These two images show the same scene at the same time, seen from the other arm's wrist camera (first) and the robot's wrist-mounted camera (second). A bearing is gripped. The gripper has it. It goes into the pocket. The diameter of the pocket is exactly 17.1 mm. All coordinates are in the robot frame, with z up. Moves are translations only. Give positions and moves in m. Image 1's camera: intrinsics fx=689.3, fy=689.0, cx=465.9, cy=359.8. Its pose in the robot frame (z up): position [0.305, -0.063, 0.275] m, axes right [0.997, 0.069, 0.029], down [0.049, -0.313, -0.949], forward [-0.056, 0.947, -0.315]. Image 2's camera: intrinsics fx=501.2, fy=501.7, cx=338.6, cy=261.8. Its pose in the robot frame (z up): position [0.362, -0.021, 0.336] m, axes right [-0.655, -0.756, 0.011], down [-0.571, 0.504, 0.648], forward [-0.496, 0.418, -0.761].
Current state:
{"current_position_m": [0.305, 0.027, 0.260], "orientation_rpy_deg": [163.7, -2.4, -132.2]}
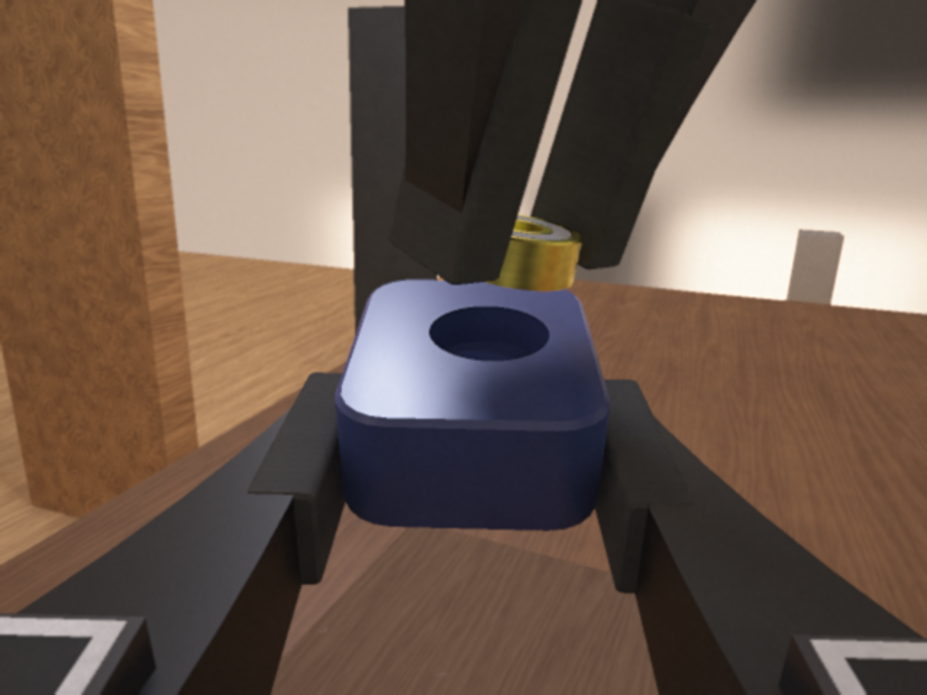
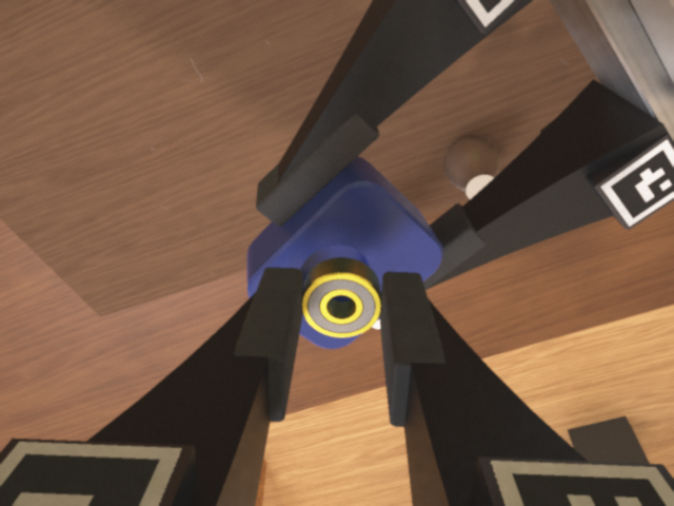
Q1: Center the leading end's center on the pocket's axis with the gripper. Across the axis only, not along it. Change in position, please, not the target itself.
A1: [-0.003, 0.002, 0.000]
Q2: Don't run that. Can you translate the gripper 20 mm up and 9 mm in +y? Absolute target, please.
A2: [0.305, 0.036, 0.280]
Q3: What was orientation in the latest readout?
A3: [163.7, -2.4, -132.2]
